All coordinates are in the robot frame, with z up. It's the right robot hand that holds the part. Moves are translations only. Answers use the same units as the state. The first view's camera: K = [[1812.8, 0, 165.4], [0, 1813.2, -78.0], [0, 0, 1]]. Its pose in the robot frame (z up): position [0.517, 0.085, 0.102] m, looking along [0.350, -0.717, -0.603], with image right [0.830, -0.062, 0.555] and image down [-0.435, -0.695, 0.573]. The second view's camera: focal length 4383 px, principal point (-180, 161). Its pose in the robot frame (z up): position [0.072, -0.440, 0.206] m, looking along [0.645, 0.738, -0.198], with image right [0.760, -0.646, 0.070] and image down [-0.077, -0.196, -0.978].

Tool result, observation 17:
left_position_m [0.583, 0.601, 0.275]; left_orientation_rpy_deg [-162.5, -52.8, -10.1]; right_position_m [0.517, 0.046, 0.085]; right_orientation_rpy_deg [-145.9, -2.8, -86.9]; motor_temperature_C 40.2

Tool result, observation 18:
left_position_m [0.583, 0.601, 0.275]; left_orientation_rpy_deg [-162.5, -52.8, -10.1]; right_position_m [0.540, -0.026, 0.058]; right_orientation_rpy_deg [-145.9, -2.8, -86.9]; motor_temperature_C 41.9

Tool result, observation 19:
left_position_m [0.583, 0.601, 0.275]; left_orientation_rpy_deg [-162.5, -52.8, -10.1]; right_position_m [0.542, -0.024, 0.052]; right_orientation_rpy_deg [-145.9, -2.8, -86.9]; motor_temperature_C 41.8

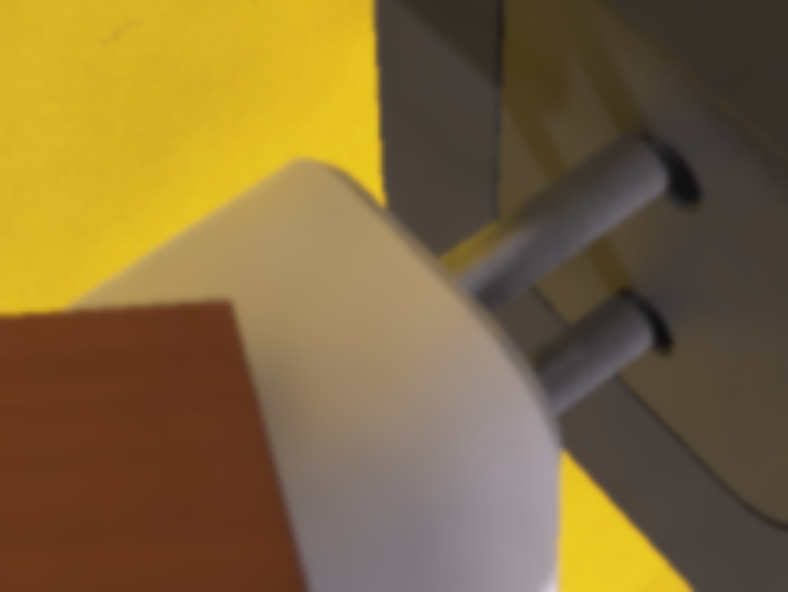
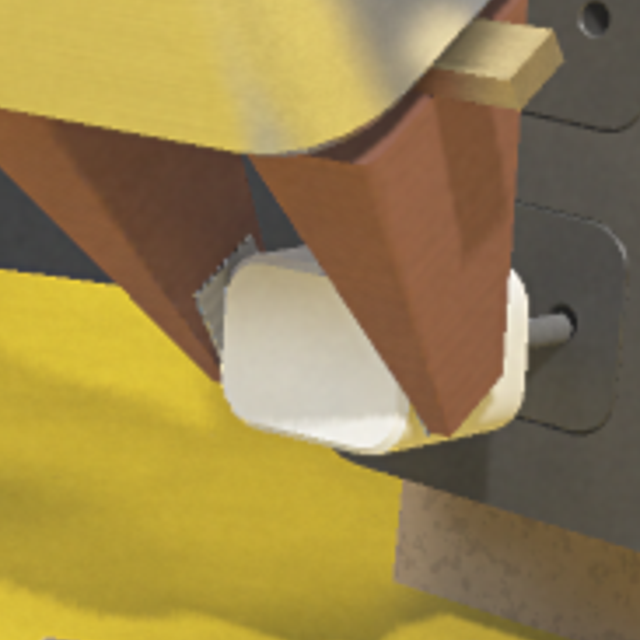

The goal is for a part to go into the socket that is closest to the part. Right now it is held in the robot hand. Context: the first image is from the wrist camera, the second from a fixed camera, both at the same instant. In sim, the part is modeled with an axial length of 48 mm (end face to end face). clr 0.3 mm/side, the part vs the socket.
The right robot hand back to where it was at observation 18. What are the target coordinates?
[0.540, -0.026, 0.058]
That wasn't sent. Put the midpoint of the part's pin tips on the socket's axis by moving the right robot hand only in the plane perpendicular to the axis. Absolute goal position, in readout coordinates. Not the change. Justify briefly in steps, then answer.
Now at [0.542, -0.024, 0.052]
Move by [0.000, 0.000, 0.001]
x: 0.542 + 0.000 = 0.542
y: -0.024 + 0.000 = -0.024
z: 0.052 + 0.001 = 0.053
Final answer: [0.542, -0.024, 0.053]
